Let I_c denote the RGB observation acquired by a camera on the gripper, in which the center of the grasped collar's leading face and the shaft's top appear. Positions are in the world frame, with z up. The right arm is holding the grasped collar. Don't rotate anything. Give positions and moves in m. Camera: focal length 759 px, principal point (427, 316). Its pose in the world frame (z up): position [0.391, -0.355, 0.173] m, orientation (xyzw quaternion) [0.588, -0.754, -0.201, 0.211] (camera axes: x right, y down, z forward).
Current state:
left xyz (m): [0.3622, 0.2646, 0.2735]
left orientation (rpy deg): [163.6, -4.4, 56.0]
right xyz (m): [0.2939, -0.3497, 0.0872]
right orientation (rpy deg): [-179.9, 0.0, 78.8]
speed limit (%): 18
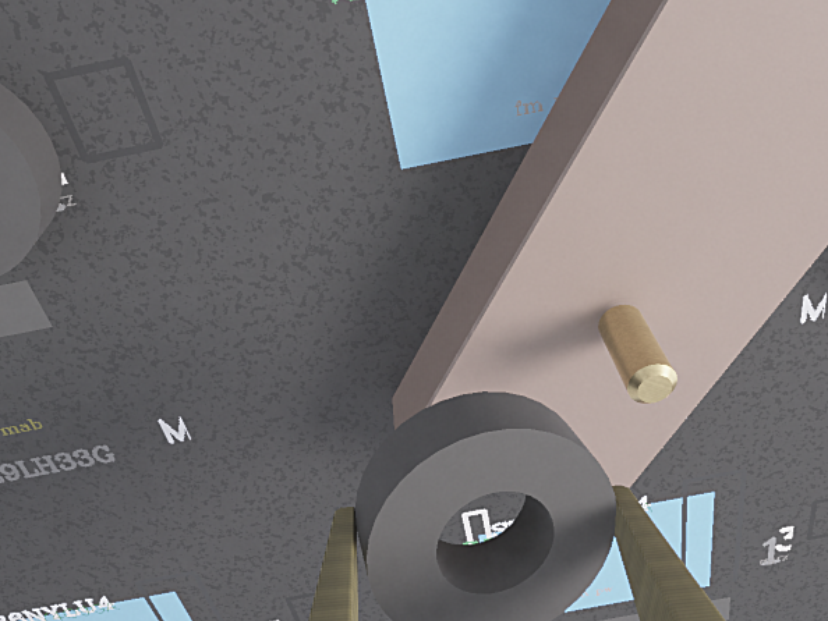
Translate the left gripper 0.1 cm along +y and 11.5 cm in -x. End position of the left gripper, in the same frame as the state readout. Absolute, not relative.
[0.2472, 0.2656, 0.2735]
